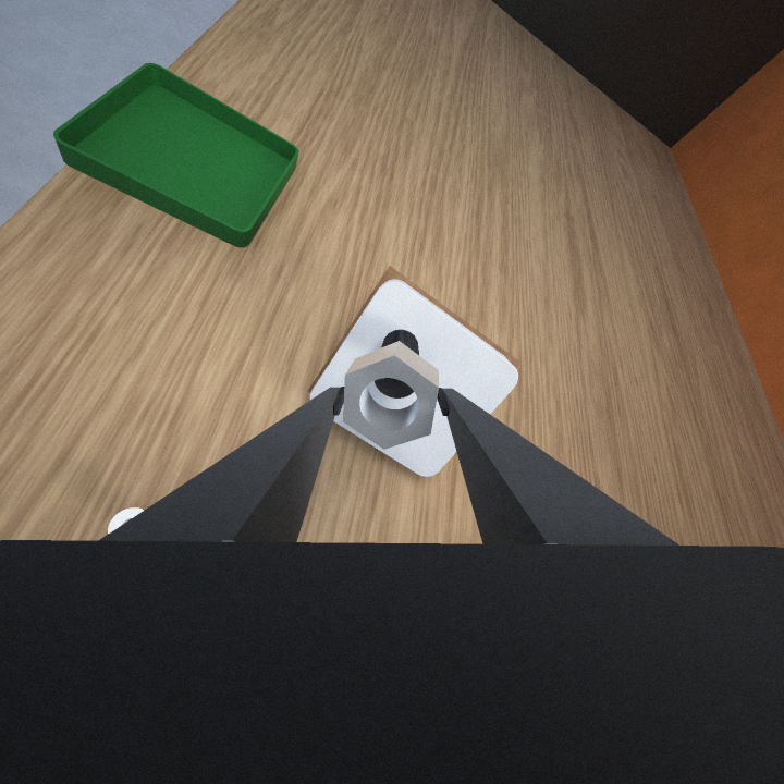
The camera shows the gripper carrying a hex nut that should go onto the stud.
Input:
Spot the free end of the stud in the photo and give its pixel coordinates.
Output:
[397, 377]
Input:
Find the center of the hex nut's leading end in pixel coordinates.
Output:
[394, 386]
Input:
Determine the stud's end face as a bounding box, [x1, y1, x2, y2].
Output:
[375, 355, 419, 397]
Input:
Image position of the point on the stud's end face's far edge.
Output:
[394, 397]
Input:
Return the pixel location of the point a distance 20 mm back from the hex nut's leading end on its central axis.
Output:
[389, 405]
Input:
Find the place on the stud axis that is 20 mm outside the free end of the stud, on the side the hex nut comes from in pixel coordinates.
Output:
[395, 391]
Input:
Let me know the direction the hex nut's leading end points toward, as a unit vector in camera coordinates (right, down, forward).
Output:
[0.11, -0.41, 0.90]
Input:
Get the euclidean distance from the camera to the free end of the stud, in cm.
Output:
17.3 cm
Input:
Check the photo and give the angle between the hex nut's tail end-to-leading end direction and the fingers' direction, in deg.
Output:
8.6°
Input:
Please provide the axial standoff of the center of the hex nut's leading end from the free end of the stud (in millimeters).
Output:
8.0 mm
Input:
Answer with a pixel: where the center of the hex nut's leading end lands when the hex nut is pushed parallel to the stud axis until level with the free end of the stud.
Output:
[394, 380]
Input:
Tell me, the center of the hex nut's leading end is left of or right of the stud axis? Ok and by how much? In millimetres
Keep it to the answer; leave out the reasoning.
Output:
left, 1.0 mm
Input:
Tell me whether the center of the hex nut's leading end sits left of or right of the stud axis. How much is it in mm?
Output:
left, 1.0 mm
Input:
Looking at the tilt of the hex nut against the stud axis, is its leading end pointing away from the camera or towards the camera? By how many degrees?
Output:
towards, 3.8°
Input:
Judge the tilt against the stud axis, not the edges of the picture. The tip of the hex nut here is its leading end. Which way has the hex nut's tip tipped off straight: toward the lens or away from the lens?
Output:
Toward the lens, by 3.8°.
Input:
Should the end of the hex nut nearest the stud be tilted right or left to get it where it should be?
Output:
left
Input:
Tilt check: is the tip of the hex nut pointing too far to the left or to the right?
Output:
right
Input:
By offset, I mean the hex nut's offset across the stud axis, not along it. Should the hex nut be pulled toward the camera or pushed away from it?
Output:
pulled
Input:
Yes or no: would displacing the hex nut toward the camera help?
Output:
Yes
